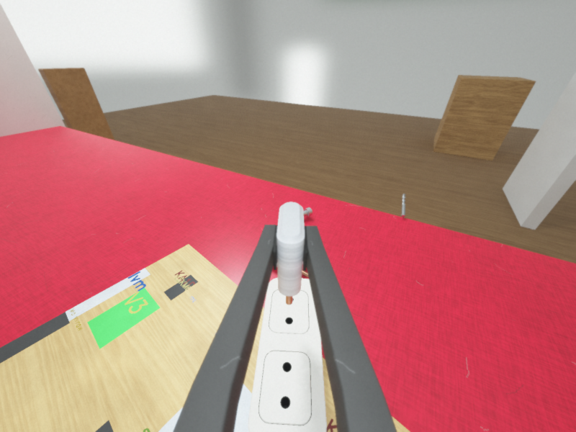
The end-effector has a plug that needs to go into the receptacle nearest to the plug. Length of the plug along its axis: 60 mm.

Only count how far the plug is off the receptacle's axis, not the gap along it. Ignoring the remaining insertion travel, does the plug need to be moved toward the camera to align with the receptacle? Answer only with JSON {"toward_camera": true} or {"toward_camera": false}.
{"toward_camera": false}
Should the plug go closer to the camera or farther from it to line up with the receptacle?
Farther
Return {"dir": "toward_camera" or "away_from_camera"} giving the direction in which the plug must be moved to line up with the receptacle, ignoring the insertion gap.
{"dir": "away_from_camera"}
